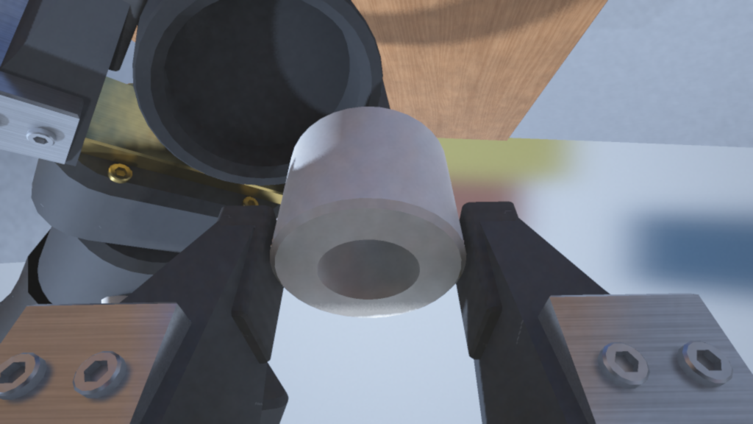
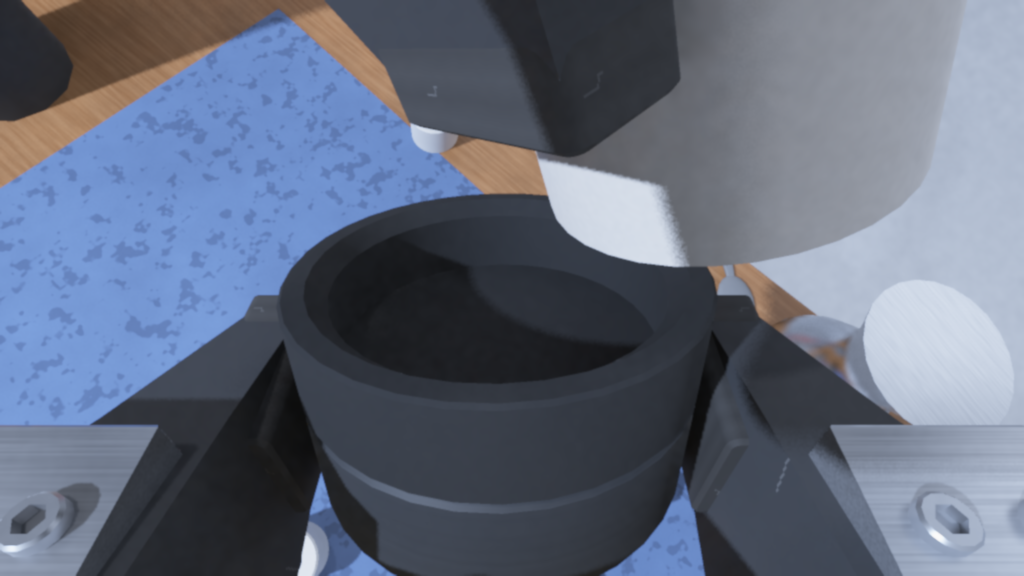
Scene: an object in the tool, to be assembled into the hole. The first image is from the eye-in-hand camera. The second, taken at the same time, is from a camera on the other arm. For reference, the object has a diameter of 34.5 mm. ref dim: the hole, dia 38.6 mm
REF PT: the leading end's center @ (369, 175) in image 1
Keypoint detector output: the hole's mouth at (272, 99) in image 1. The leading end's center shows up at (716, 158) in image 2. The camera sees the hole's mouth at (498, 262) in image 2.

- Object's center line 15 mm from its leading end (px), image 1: (368, 225)
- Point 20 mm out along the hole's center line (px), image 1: (290, 163)
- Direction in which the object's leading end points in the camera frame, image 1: [-0.01, -0.73, 0.69]
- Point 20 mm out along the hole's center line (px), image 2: (494, 76)
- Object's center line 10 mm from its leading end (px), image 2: (710, 57)
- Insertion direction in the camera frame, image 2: [0.01, 0.86, 0.50]
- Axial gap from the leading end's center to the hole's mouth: 0.012 m
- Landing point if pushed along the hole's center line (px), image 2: (695, 266)
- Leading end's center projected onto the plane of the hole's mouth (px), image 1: (353, 141)
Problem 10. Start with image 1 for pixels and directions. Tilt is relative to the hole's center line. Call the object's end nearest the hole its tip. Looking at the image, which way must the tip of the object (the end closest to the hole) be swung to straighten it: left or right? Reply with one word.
left
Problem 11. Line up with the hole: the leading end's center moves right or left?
Left
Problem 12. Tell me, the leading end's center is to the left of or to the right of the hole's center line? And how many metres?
Right, 0.013 m
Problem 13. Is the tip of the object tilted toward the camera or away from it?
away
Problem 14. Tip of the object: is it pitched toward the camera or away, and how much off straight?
Away, 7°
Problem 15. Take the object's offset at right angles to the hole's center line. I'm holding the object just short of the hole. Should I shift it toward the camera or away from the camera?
I should shift it toward the camera.
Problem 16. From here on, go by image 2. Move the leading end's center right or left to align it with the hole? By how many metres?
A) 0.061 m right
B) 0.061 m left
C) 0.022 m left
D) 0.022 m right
C
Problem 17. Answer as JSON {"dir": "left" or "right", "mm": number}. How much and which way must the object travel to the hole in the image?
{"dir": "left", "mm": 22}
